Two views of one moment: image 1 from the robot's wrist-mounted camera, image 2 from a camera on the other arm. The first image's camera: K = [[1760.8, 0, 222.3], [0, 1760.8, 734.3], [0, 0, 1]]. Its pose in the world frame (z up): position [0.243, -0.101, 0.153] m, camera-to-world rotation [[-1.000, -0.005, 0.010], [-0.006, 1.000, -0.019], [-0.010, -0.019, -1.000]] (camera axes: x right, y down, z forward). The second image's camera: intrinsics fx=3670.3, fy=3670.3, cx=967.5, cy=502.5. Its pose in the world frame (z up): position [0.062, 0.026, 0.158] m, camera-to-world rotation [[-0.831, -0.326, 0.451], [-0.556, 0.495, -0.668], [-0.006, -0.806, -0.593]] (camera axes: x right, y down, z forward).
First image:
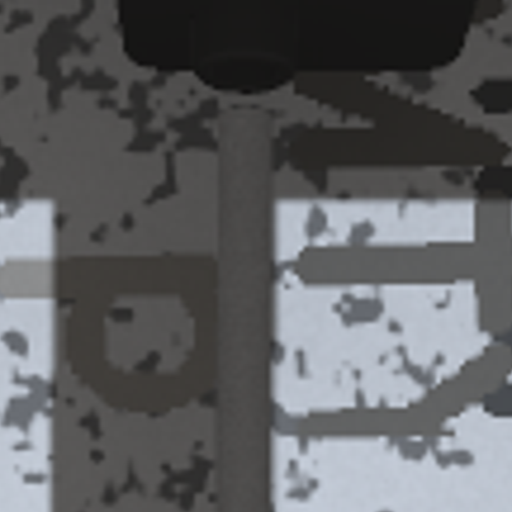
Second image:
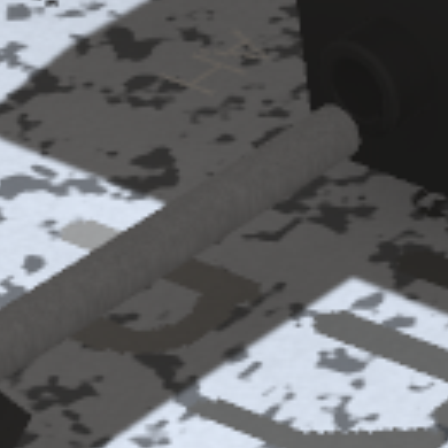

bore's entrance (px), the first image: [244, 75]
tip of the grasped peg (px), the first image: [245, 111]

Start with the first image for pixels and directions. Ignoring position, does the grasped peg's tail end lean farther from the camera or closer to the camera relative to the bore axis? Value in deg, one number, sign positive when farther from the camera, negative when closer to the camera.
0
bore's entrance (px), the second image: [355, 90]
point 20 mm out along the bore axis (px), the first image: [243, 325]
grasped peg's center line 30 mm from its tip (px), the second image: [67, 302]

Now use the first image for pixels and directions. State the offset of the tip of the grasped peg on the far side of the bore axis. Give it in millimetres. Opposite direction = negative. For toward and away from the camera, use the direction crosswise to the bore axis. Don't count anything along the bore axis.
2.4

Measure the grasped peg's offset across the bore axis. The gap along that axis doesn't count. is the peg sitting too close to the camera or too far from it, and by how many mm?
too far from the camera, 2.4 mm
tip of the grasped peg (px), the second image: [342, 127]
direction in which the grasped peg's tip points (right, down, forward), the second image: [0.56, -0.49, 0.67]
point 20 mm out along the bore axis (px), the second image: [177, 202]
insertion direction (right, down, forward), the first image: [0.01, -1.00, 0.02]
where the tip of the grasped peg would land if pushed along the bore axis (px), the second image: [359, 116]
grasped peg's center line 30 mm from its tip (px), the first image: [242, 480]
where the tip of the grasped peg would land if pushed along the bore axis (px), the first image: [245, 87]
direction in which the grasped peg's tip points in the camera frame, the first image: [0.01, -1.00, 0.02]

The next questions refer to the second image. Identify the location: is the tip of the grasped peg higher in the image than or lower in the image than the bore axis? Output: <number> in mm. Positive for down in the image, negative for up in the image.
1.9

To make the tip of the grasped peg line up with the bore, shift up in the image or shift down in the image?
up
